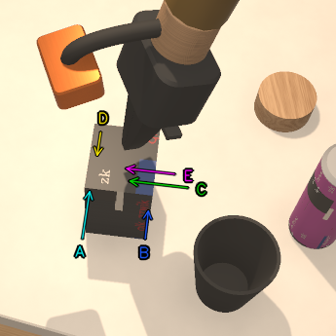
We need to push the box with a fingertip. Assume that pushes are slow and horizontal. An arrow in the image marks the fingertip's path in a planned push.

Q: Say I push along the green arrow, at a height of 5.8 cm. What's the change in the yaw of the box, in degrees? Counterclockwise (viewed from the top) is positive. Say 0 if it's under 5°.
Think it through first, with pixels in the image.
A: The push goes from [187, 187] to [130, 181].
In the image, it goes mostly left.
The center of mass is at [121, 183].
The push's line passes through the center of mass.
Pushing left, through the center of mass, slides it with almost no turn.
Answer: 0
